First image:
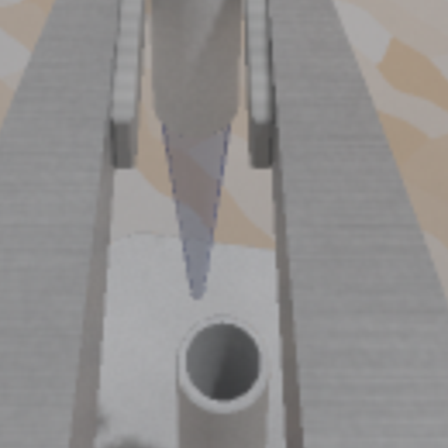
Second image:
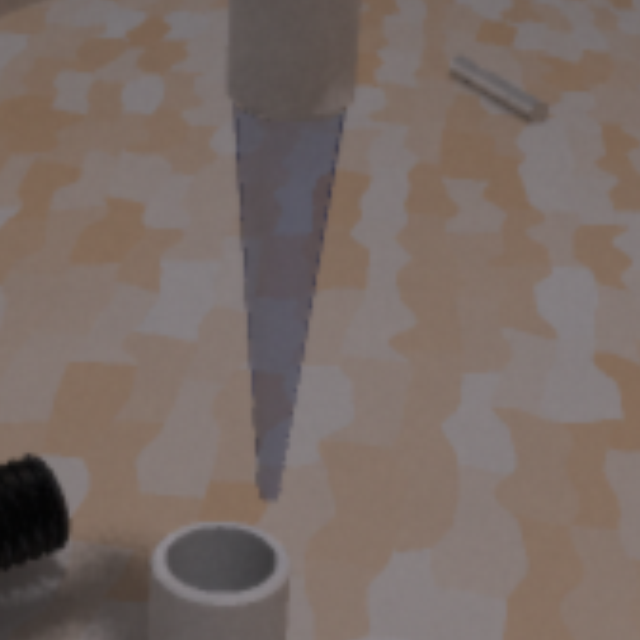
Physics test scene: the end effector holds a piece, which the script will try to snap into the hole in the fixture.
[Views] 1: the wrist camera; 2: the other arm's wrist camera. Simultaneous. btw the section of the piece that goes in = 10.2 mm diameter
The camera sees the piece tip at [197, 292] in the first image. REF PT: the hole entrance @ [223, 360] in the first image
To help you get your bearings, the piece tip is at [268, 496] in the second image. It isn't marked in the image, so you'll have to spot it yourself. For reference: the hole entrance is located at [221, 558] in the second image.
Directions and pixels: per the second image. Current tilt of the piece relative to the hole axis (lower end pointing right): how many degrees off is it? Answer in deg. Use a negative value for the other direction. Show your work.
Lower end at [268, 496]
50 mm back along its center line: [293, 26]
If it were straight, that would be at [293, 26]
The difference has a component of 0.0 px right
At about 11.29 px/mm, that's 0.0 / 11.29 = 0.0 mm
Its top leans asin(0.0 / 50) = 0° that way
Answer: 0
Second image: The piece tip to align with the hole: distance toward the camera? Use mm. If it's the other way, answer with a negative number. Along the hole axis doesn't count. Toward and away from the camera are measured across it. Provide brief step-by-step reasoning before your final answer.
The second image: lower end at [268, 496], hole at [221, 558]
The first image: lower end at [197, 292], hole at [223, 360]
Let g be the gap along the axis, d the offset away from the second image's camera, and s the offset to the right in the second image
s ≈ 4.5 mm
In the second image it looks 6.7 mm out along the axis: 0.81 g + 0.59 d - 0.01 s = 6.7
In the first image it looks -4.1 mm across the axis (right is positive): -0.78 d + 0.62 s = -4.1
Solving: g = 1.9 mm, d = 8.8 mm
Answer: 8.8
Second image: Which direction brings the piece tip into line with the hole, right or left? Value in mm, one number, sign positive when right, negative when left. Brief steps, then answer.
Lower end at [268, 496], hole at [221, 558]
Gap along the axis ≈ 1.9 mm
Pushed straight in, it lands at [267, 510]
Its miss has a component of 44.2 px right
Scale that way ≈ 9.81 px/mm
Offset = 44.2 / 9.81 = 4.5 mm
Answer: -4.5
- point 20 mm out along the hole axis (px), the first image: [224, 280]
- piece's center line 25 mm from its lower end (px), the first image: [196, 189]
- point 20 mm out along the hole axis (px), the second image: [227, 384]
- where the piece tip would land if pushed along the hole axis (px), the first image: [197, 299]
